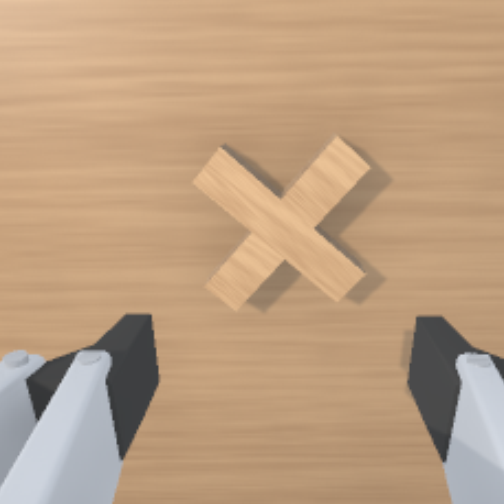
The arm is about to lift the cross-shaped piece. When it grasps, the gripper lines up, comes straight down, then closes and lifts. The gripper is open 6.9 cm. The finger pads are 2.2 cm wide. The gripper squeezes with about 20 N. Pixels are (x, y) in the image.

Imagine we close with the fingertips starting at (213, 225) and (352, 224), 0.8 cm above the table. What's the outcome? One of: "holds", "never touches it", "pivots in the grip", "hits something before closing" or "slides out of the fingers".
holds
